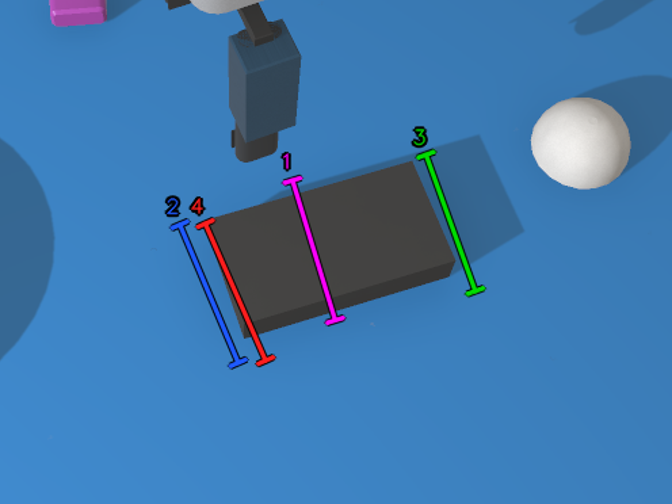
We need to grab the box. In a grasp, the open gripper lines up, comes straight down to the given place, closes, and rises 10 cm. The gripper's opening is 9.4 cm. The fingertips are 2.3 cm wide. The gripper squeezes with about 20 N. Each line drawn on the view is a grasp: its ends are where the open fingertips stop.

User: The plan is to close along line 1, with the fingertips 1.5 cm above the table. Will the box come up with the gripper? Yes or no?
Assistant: Yes
